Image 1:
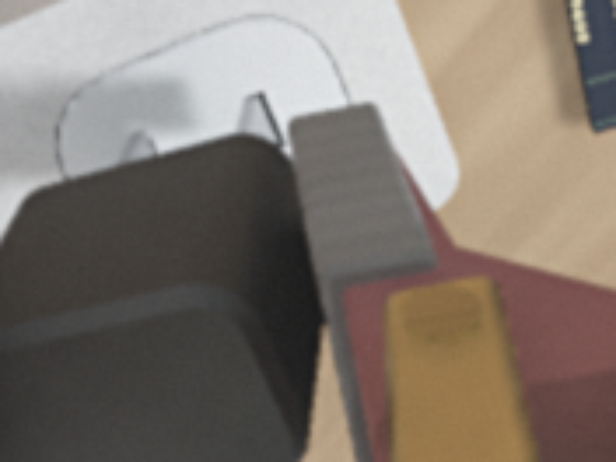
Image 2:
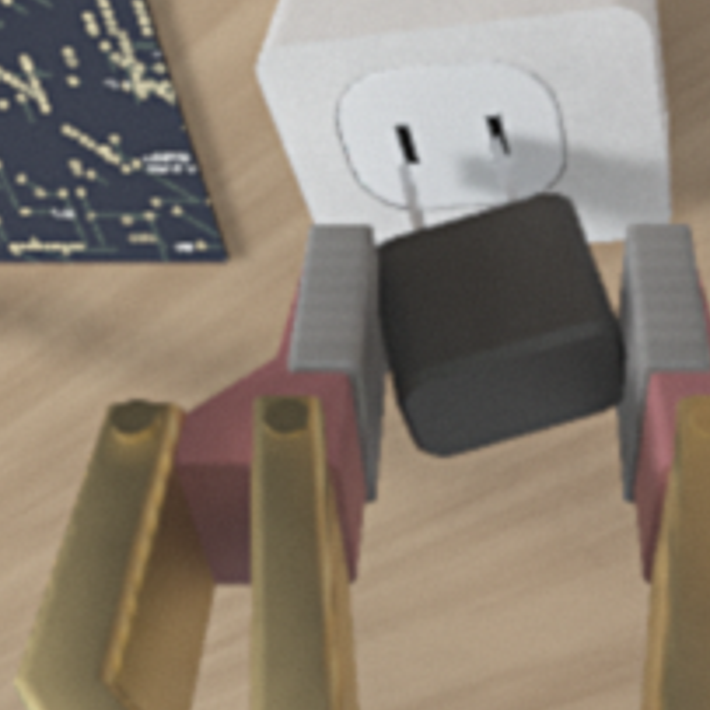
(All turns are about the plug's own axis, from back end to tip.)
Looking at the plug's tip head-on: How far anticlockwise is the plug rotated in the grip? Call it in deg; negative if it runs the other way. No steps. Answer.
-11
